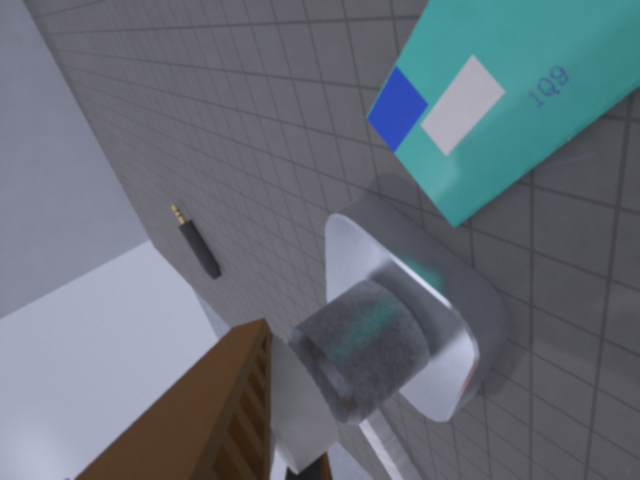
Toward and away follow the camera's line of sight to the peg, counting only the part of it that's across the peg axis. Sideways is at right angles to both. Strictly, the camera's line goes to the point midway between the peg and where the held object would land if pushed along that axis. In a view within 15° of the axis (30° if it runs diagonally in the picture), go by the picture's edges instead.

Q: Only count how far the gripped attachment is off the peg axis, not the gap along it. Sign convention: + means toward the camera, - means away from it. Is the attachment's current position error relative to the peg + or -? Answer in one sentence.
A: The error is -.

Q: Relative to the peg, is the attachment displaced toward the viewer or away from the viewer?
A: Away from the viewer

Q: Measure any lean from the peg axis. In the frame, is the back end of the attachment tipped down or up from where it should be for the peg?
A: up

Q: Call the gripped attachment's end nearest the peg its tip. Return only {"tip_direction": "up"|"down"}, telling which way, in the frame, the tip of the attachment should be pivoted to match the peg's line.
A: {"tip_direction": "up"}

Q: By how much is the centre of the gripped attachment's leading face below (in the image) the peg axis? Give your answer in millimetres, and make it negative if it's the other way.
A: -2

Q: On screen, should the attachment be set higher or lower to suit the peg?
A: lower

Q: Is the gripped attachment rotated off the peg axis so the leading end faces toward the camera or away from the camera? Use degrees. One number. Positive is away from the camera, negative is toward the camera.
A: 0

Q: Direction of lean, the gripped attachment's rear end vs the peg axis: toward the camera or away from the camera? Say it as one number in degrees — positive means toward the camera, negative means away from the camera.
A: 0

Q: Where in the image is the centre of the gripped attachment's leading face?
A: (300, 385)

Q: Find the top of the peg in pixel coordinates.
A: (315, 382)

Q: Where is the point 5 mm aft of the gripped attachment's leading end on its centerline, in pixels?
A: (282, 397)

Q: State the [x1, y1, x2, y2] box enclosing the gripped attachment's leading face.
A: [265, 330, 339, 441]

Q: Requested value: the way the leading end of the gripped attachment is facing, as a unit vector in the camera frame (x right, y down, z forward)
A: [0.80, -0.47, 0.38]

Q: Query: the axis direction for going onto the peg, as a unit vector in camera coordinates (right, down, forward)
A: [0.78, -0.49, 0.39]

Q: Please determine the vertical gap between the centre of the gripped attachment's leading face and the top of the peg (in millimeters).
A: 2 mm

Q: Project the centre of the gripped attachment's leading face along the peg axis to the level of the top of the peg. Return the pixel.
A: (307, 379)

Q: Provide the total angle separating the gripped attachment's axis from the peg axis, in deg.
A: 2°
